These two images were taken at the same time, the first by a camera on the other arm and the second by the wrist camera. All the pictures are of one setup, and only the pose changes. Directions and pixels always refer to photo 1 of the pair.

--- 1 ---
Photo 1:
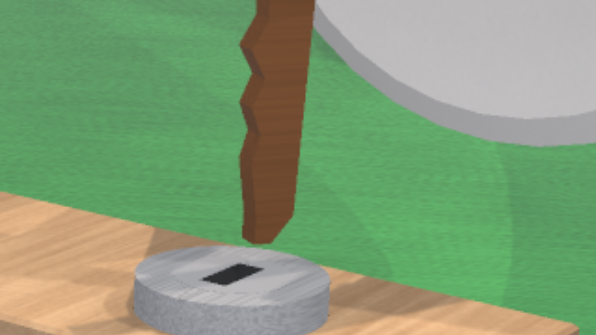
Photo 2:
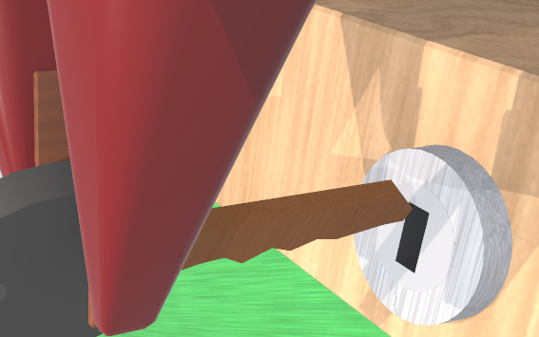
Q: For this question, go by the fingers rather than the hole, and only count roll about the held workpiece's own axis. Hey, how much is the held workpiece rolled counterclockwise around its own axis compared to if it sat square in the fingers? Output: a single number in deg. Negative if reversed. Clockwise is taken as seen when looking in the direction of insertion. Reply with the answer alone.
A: -31

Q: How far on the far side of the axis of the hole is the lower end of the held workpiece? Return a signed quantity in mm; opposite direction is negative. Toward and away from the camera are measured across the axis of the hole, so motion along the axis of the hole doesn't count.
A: 3.8
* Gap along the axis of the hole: 2.8 mm

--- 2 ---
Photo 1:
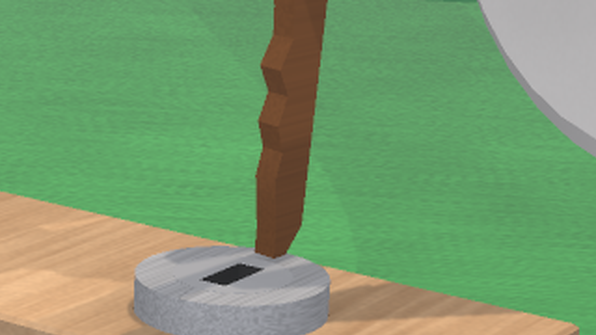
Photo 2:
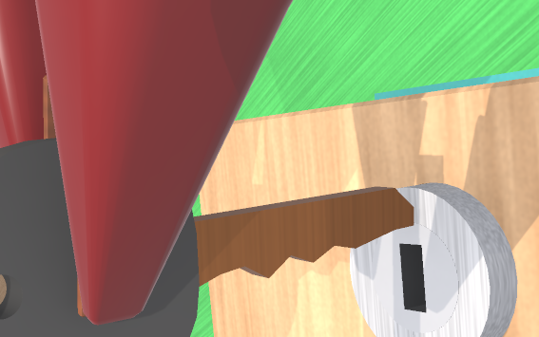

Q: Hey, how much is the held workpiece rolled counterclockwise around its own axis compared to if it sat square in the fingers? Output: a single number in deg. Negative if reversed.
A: 13

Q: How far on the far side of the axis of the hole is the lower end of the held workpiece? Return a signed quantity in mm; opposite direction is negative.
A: 6.4
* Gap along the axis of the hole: 0.6 mm

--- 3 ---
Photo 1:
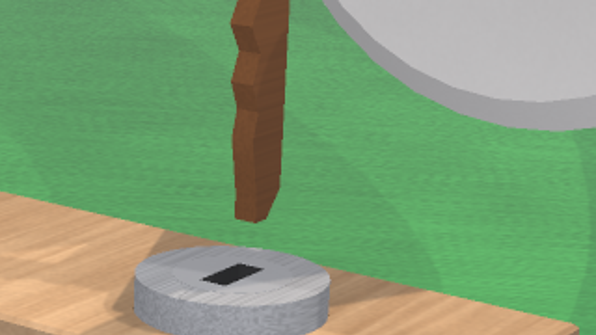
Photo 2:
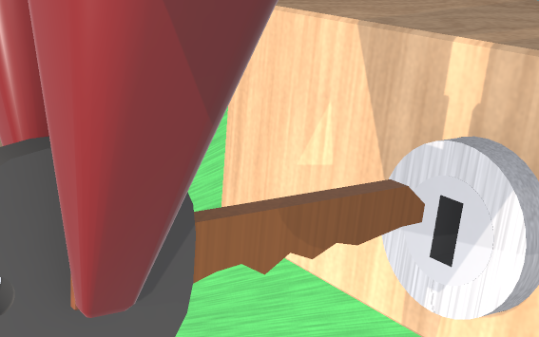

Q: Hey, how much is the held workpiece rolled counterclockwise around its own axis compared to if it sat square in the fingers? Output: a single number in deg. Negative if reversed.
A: 0

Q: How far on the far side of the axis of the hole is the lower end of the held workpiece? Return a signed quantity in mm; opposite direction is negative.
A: 3.0
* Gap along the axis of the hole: 5.5 mm

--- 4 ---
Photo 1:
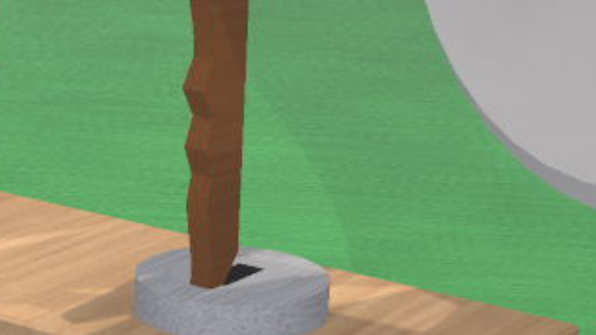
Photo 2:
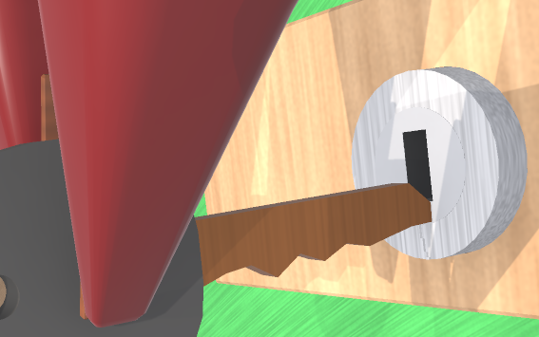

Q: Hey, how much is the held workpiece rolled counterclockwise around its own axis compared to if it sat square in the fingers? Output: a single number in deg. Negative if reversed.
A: 17

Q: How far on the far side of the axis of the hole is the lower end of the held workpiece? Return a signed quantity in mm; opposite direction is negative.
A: -4.4
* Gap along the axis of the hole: 0.2 mm

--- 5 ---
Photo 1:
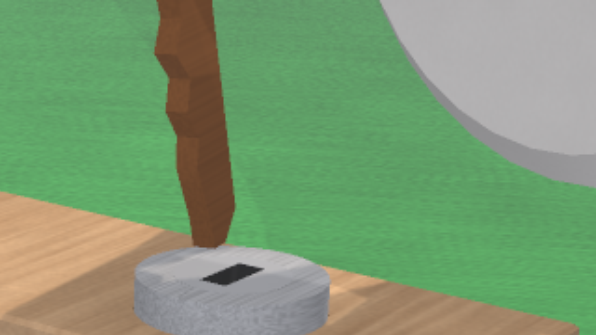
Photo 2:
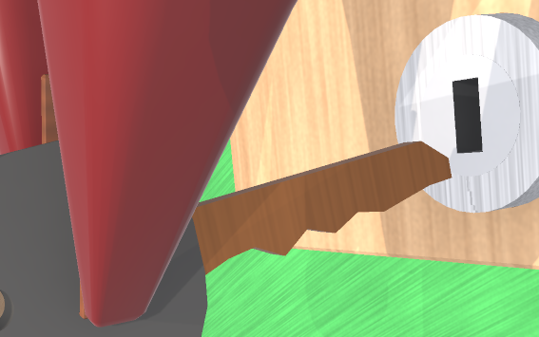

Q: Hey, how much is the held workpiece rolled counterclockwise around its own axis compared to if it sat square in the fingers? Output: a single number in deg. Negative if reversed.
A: 18

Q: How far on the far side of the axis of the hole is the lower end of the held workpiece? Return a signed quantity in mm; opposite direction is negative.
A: -4.5
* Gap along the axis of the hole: 4.7 mm

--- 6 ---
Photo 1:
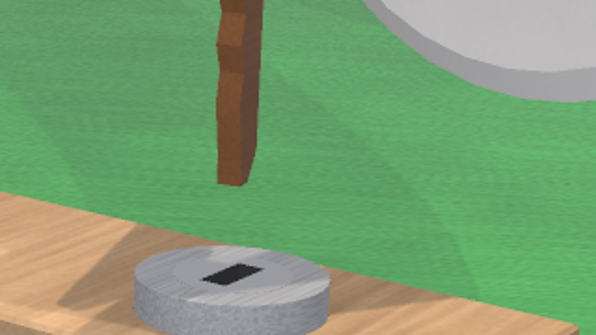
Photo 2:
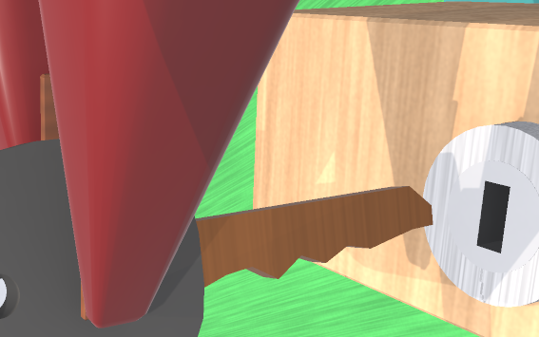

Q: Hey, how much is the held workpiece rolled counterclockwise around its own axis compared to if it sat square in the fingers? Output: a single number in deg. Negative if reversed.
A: 18

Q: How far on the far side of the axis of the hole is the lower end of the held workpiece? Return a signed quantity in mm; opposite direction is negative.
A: 1.9
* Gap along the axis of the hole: 9.7 mm
